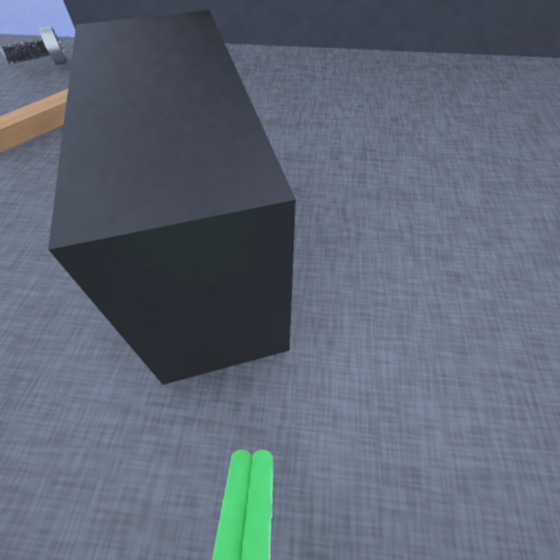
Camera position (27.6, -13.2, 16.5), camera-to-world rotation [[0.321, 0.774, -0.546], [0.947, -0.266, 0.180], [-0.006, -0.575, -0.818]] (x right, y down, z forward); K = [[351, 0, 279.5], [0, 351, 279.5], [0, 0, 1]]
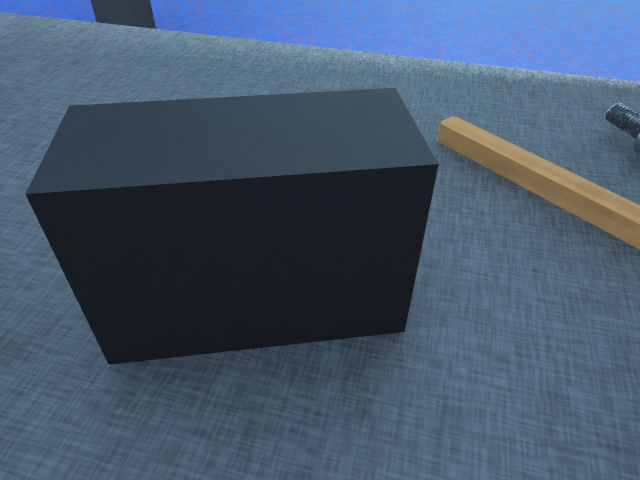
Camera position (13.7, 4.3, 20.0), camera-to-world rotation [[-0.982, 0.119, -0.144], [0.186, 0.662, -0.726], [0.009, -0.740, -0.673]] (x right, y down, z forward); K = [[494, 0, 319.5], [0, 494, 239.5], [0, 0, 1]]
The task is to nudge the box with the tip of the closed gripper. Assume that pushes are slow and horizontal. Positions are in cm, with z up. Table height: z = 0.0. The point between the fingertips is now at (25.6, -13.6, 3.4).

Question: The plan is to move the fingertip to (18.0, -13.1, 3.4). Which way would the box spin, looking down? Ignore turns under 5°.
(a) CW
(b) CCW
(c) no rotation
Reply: c
